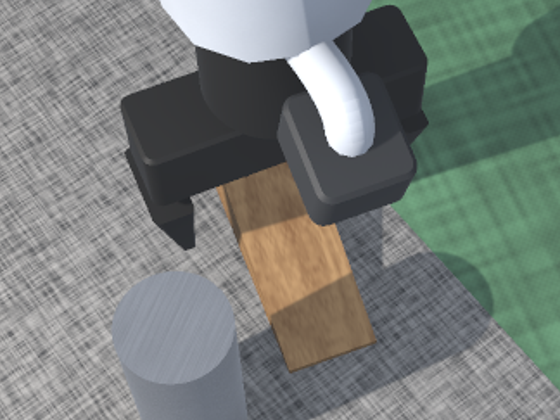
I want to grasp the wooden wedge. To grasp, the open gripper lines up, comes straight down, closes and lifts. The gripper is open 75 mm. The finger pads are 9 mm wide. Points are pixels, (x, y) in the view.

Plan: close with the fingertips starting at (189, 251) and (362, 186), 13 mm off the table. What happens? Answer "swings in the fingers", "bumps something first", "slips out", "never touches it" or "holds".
holds
